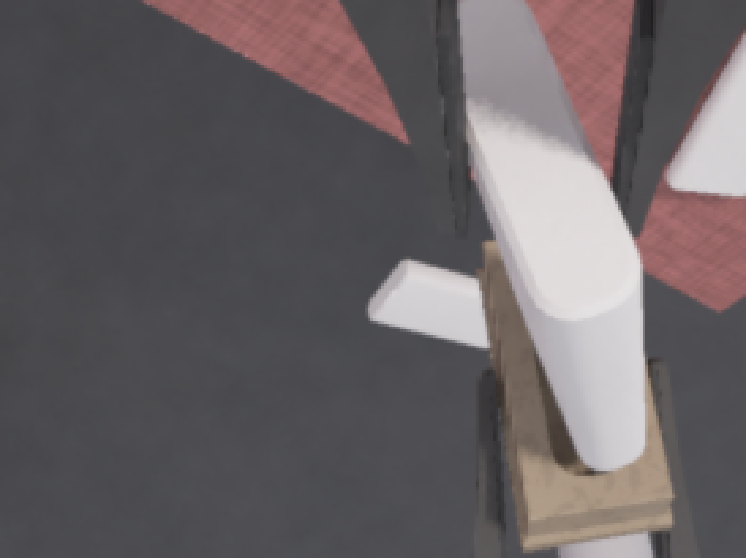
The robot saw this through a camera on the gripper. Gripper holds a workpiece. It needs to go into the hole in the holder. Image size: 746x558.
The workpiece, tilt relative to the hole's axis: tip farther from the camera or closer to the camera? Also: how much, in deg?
Farther, 5°
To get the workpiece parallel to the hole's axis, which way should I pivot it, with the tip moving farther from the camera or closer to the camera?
Closer
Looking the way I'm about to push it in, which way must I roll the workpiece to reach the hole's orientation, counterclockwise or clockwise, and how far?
Clockwise, 11°.
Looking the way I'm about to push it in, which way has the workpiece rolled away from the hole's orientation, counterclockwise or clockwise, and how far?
Counterclockwise, 11°.
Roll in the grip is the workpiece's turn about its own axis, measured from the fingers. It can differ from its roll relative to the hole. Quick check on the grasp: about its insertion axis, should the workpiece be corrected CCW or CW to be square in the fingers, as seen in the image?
CW
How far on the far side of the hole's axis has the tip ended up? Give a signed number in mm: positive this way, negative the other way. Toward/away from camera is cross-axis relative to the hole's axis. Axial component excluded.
-2.3
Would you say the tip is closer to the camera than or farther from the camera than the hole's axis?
Closer
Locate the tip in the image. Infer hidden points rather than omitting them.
x=578, y=362
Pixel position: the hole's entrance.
x=574, y=363
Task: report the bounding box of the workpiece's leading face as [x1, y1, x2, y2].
[521, 266, 638, 463]
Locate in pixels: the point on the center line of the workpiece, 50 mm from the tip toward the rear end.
x=559, y=275
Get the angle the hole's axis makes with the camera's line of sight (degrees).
19°
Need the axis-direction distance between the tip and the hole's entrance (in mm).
7.9 mm
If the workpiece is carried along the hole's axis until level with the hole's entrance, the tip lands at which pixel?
x=577, y=375
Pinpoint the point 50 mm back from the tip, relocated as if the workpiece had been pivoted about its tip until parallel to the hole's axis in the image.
x=591, y=251
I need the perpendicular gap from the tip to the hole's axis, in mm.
2.4 mm
